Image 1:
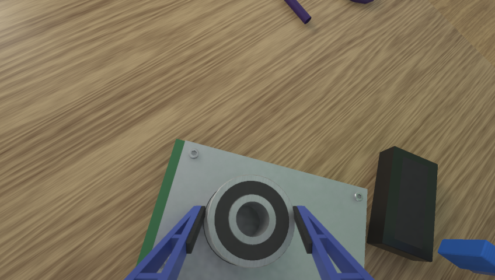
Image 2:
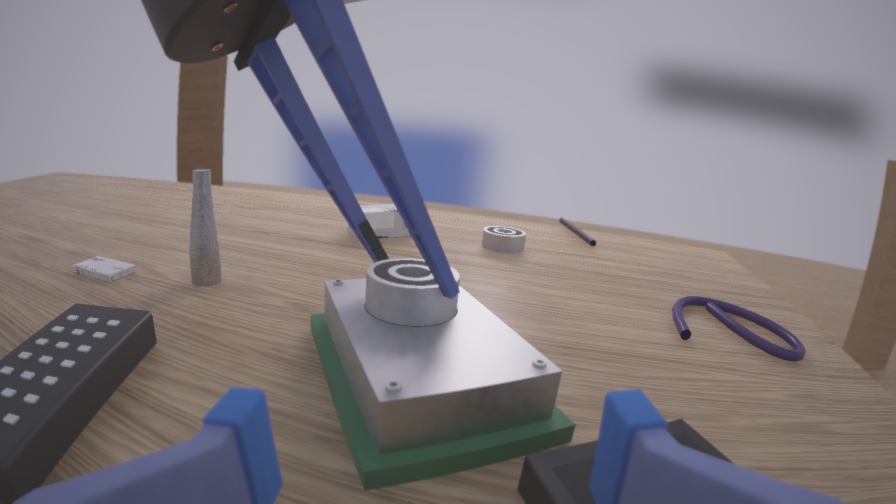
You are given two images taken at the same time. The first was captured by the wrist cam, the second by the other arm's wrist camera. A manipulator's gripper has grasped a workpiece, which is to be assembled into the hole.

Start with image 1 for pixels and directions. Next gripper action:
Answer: It's lined up and straight, so slide it straight in.
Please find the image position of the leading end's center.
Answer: [244, 221]
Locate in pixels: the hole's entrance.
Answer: [244, 221]
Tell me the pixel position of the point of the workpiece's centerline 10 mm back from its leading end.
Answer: [250, 219]
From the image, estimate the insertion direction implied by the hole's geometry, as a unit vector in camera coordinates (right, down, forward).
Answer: [-0.24, 0.32, 0.92]
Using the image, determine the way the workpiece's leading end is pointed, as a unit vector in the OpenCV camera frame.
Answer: [-0.24, 0.32, 0.92]
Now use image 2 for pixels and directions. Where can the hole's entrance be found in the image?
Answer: [411, 306]
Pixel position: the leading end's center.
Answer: [411, 306]
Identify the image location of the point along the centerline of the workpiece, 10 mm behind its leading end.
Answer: [412, 283]
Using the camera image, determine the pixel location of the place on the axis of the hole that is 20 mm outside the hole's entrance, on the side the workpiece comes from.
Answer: [414, 259]
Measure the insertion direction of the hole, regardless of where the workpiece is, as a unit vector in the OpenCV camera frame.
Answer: [-0.08, 0.96, 0.27]
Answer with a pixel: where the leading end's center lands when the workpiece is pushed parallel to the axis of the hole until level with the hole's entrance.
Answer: [411, 306]
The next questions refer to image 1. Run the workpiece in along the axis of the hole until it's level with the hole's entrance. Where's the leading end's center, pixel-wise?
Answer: [244, 221]
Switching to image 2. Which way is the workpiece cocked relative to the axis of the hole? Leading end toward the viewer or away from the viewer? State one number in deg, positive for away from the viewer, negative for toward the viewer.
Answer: 0
